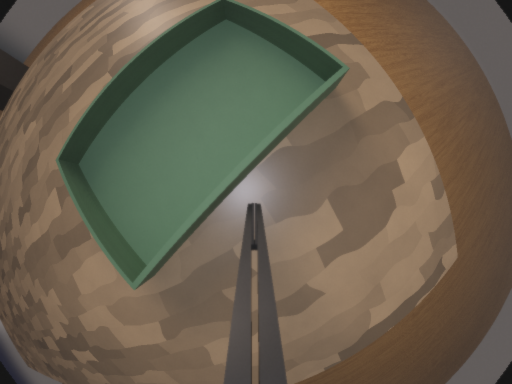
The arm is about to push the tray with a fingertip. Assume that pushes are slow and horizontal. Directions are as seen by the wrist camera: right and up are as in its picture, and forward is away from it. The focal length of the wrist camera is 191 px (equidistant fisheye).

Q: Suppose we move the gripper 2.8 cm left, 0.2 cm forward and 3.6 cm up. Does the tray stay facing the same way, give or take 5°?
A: Yes

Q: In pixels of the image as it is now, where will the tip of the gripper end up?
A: (211, 150)
